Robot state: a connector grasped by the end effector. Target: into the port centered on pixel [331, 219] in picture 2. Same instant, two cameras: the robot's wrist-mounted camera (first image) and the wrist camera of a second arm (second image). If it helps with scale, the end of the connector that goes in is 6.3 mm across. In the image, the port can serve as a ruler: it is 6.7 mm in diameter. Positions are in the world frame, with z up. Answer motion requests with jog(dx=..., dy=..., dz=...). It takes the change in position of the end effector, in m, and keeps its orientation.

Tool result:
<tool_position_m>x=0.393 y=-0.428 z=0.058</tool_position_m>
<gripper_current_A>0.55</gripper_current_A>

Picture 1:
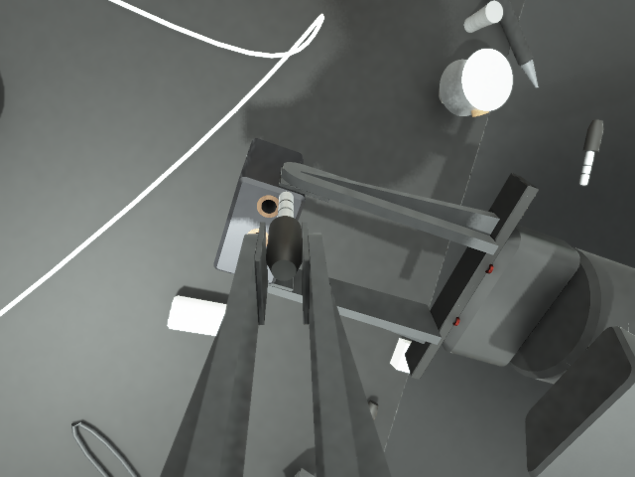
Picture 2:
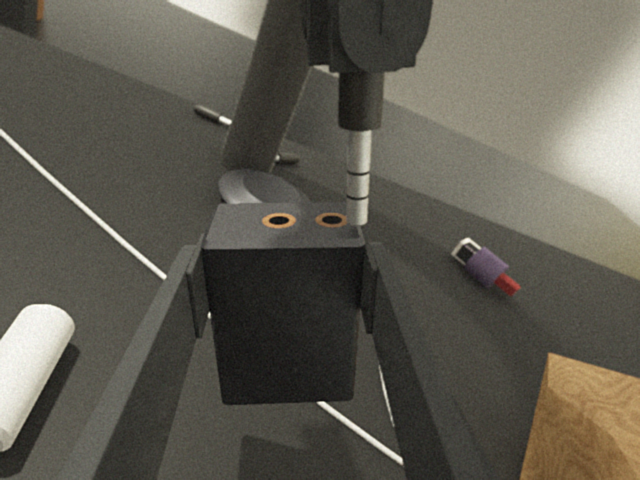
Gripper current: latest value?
0.55 A
